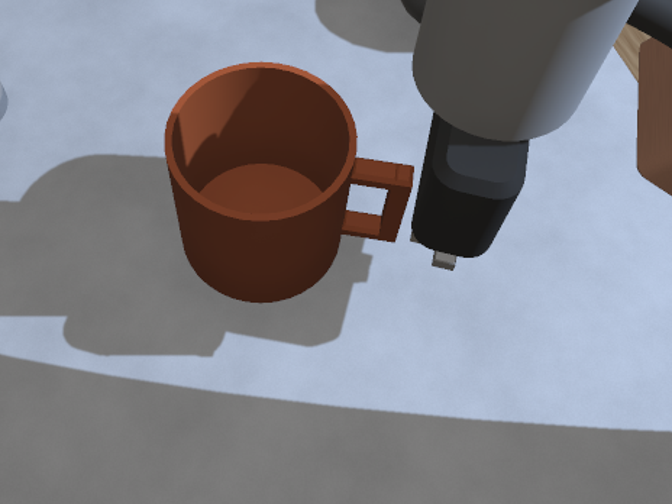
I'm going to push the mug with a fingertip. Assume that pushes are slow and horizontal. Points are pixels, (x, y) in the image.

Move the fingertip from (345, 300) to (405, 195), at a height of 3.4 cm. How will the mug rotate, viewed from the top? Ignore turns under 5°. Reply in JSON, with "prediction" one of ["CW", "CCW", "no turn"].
{"prediction": "CCW"}
